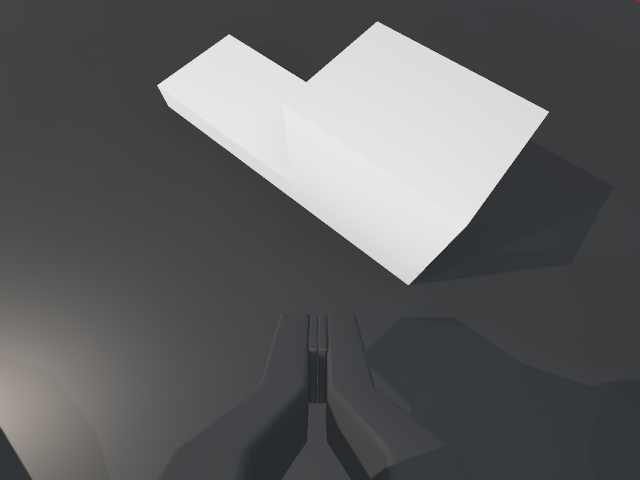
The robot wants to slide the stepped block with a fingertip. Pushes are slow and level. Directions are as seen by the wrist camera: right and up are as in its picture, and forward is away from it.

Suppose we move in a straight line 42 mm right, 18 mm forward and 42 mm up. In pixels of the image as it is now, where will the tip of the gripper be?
(432, 210)

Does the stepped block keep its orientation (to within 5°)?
No

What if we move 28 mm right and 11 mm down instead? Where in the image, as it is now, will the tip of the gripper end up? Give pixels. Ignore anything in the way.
(406, 374)
